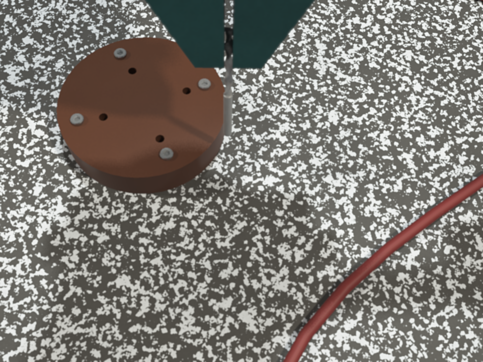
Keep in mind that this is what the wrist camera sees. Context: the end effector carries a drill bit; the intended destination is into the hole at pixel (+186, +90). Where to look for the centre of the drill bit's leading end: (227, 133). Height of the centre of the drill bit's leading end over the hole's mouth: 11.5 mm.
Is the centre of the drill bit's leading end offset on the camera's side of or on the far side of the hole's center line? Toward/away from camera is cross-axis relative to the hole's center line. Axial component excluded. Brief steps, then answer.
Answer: Leading end at (227, 133), hole at (186, 90)
Gap along the axis ≈ 11.5 mm
Pushed straight in, it lands at (227, 148)
Its miss has a component of 58.4 px towards the camera
Scale that way ≈ 2.05 px/mm
Offset = 58.4 / 2.05 = 28.5 mm
Final answer: Camera's side
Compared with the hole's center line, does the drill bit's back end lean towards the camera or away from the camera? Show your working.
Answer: Leading end at (227, 133)
50 mm back along its center line: (228, 42)
If it were straight, that would be at (231, 45)
The difference has a component of 3.7 px away from the camera
At about 2.66 px/mm, that's 3.7 / 2.66 = 1.4 mm
Its back end leans asin(1.4 / 50) = 2° that way, so its leading end points towards the camera
Final answer: Away
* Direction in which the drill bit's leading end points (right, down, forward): [-0.03, 0.46, 0.89]
